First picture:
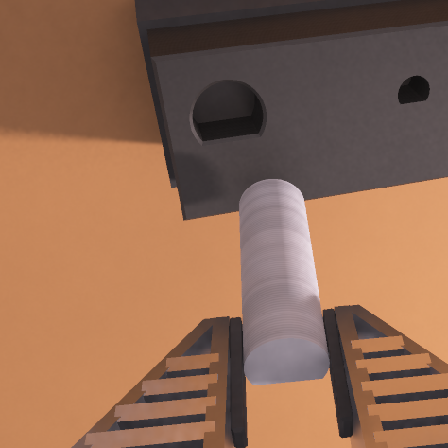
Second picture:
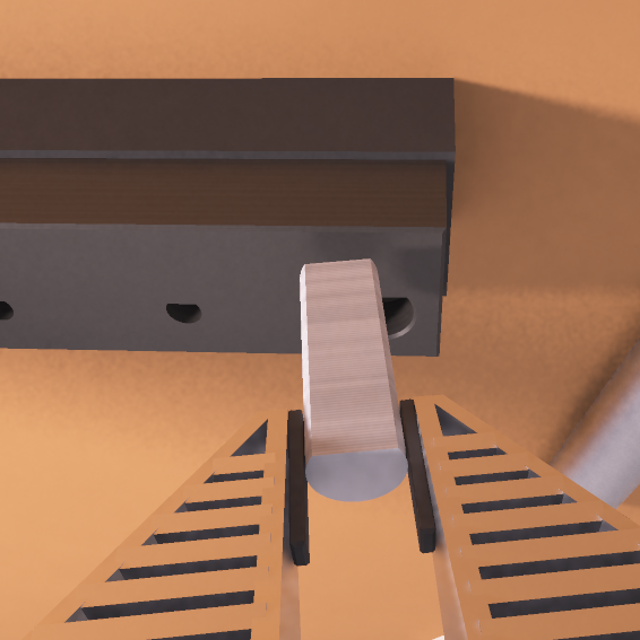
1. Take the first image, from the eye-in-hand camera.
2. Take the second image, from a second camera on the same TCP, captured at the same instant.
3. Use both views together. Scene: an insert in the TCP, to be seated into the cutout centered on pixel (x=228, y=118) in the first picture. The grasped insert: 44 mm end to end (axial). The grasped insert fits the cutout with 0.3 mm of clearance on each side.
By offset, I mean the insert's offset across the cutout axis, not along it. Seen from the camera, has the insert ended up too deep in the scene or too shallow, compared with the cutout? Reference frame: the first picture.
Too deep

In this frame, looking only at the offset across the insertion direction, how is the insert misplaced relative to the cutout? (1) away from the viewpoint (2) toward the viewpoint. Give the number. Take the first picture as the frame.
1

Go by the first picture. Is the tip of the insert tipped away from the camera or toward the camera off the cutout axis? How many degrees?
toward, 5°

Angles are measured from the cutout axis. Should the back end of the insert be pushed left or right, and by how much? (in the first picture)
Right, 10°

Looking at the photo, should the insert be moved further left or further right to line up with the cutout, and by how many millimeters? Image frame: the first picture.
Further left, 1.8 mm

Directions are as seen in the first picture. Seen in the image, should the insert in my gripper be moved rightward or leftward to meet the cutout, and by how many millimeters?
Leftward, 1.8 mm
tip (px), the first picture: (272, 206)
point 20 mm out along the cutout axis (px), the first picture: (243, 158)
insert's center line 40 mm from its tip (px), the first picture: (285, 347)
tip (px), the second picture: (339, 280)
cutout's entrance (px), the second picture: (377, 314)
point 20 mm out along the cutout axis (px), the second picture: (372, 390)
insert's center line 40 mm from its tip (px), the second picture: (354, 447)
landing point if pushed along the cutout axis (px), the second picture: (342, 249)
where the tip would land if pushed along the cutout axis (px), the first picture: (265, 189)

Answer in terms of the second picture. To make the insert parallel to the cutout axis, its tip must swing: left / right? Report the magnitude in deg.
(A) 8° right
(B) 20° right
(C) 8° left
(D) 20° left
A

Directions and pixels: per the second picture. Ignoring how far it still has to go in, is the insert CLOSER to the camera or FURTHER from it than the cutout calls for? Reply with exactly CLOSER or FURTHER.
CLOSER

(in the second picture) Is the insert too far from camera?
No
